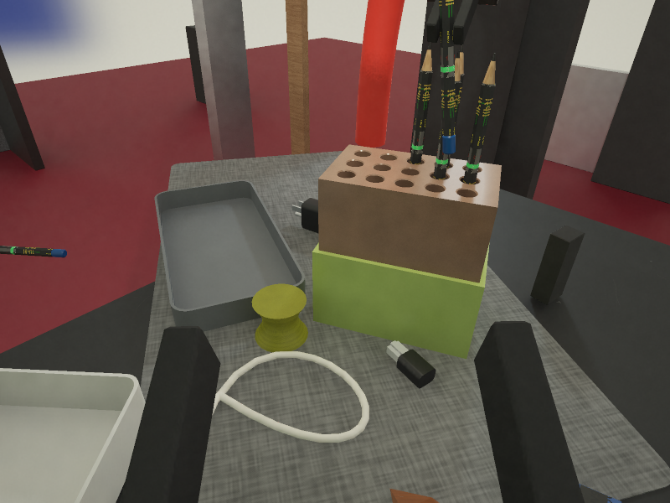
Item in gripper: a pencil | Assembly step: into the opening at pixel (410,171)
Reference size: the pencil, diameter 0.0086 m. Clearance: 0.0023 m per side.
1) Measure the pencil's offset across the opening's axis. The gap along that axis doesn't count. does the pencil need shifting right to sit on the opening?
no
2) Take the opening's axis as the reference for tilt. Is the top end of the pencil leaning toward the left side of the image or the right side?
Left side
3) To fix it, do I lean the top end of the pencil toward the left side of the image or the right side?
Right side
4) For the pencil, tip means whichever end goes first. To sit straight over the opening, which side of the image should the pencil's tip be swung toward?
Left
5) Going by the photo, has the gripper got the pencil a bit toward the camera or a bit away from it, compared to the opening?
A bit toward the camera, 11.8 mm.
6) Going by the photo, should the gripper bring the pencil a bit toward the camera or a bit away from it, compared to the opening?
A bit away from the camera, 11.8 mm.
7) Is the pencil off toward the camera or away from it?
toward
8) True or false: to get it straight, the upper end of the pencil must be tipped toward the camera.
True
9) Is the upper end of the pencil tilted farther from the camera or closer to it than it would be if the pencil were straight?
farther
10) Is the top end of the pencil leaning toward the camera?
No
